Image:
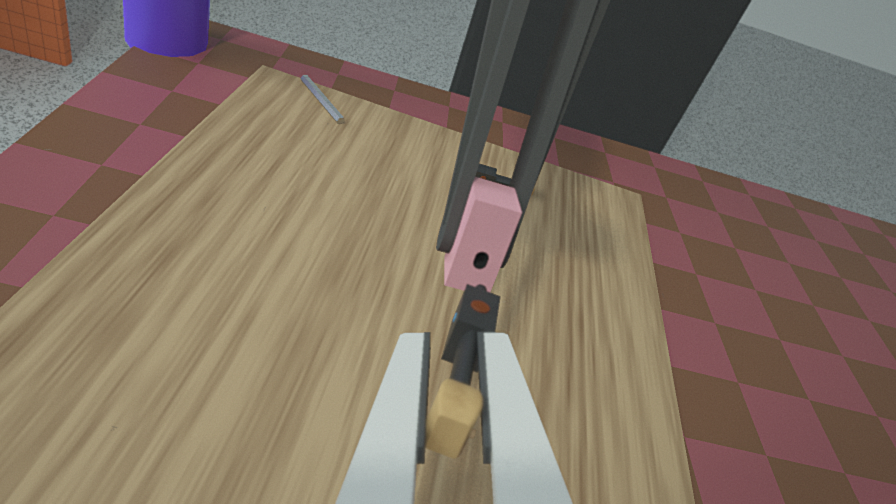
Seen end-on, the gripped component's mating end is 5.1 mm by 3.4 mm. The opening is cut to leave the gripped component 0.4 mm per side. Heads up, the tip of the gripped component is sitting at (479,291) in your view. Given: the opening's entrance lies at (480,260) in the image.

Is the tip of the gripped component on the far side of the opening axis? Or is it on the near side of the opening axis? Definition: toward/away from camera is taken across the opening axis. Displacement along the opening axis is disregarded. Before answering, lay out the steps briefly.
Tip at (479,291), opening at (480,260)
Gap along the axis ≈ 11.8 mm
Pushed straight in, it lands at (477,270)
Its miss has a component of 9.8 px to the far side
Scale that way ≈ 3.12 px/mm
Offset = 9.8 / 3.12 = 3.1 mm
Answer: far side
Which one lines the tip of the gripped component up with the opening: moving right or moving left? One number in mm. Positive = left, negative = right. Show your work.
Tip at (479,291), opening at (480,260)
Gap along the axis ≈ 11.8 mm
Pushed straight in, it lands at (477,270)
Its miss has a component of 4.6 px left
Scale that way ≈ 3.54 px/mm
Offset = 4.6 / 3.54 = 1.3 mm
Answer: -1.3
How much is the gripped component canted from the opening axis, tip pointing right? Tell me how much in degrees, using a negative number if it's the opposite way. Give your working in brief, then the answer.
Tip at (479,291)
50 mm back along its center line: (452,412)
If it were straight, that would be at (493,424)
The difference has a component of 38.7 px left
At about 5.22 px/mm, that's 38.7 / 5.22 = 7.4 mm
Its rear end leans asin(7.4 / 50) = 9° that way, so its tip points right
Answer: +9
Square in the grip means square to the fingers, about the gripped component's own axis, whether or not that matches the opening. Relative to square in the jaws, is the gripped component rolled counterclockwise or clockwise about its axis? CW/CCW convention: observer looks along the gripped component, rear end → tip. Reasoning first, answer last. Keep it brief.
Across its tip, its midline runs from (473,289) to (485,294)
Square in the fingers, that would run from (473,291) to (485,292)
So it's rolled about 19° clockwise
Answer: clockwise
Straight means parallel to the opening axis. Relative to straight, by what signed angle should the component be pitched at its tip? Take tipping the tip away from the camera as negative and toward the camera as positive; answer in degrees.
+4°
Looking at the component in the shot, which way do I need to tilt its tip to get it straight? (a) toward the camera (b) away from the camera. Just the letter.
a
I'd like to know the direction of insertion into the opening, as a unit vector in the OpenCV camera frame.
[-0.01, -0.45, 0.89]
